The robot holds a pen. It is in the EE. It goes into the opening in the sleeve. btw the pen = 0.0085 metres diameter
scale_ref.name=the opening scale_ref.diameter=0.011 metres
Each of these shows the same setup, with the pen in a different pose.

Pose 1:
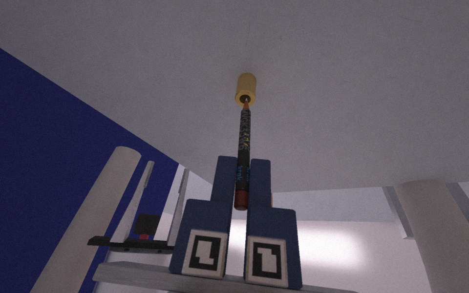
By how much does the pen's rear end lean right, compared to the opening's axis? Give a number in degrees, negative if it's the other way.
2
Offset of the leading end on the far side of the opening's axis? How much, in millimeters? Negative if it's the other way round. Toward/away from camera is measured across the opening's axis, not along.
-2.4
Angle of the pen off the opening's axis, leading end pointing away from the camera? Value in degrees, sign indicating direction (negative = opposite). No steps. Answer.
3
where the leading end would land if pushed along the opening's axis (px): [246, 97]
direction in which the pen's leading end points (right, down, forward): [0.07, -0.79, 0.61]

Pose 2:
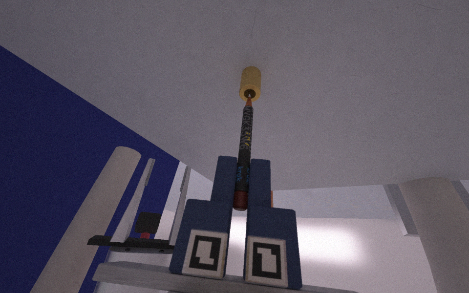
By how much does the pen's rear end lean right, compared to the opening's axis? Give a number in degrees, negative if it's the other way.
0
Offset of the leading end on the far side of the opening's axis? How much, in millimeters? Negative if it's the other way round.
0.0
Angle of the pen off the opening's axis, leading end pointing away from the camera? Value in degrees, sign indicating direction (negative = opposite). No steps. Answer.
0
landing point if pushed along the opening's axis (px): [249, 94]
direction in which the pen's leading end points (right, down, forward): [0.10, -0.83, 0.55]

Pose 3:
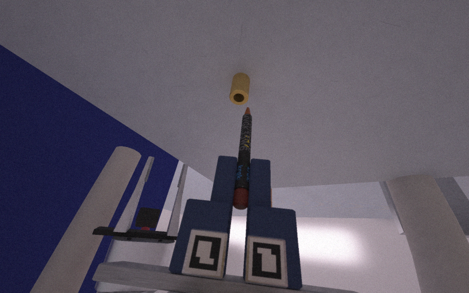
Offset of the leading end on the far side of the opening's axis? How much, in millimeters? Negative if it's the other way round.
-1.5
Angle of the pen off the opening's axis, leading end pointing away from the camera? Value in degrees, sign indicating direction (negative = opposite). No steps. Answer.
10
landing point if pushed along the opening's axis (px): [248, 97]
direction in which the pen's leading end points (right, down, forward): [0.09, -0.72, 0.69]

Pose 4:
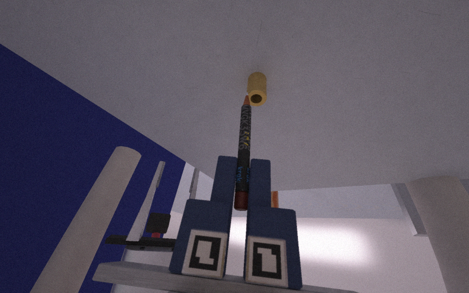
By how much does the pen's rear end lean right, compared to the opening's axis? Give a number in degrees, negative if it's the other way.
2
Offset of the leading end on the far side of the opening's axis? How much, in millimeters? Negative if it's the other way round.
-8.9
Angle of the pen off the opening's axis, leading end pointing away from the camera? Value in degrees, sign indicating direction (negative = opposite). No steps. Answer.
-1
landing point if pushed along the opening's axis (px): [247, 90]
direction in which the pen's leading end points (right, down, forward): [0.07, -0.84, 0.53]

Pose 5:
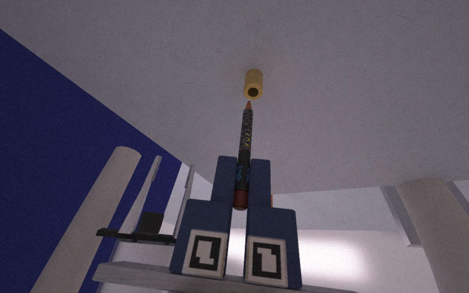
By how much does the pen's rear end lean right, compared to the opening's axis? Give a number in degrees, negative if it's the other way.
0
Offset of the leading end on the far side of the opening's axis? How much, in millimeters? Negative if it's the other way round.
-4.3
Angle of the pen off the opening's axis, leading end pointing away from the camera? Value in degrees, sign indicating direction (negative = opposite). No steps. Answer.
0
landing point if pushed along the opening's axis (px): [250, 88]
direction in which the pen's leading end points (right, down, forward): [0.10, -0.79, 0.60]

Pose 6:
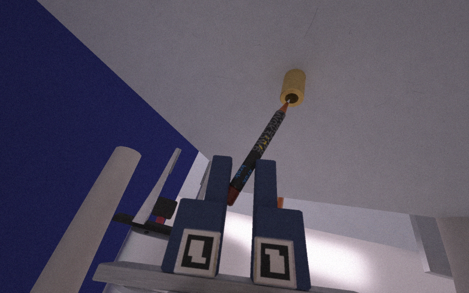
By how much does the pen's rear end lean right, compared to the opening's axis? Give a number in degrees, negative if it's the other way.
-15
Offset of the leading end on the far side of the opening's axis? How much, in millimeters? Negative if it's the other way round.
1.1
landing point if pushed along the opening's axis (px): [289, 99]
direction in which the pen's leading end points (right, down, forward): [0.52, -0.73, 0.44]

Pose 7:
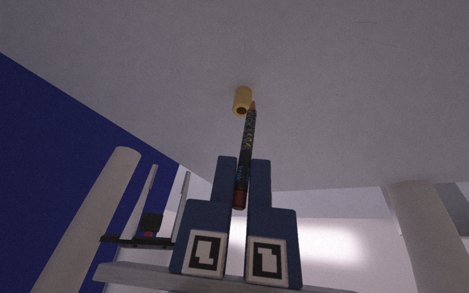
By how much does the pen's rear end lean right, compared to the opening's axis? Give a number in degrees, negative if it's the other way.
-3
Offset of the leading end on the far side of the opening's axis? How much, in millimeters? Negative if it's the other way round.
-20.8
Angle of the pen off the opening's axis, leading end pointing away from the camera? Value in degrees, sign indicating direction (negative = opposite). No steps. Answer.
3
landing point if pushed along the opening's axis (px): [254, 95]
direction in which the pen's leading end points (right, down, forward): [0.15, -0.79, 0.59]

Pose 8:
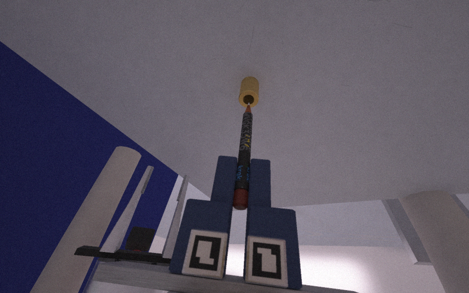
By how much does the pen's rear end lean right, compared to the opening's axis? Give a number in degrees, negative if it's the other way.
0
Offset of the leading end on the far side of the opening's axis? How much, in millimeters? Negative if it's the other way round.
0.2
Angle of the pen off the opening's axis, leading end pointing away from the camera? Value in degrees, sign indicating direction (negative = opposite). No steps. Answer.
0
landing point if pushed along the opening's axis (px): [249, 100]
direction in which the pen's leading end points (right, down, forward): [0.10, -0.75, 0.66]
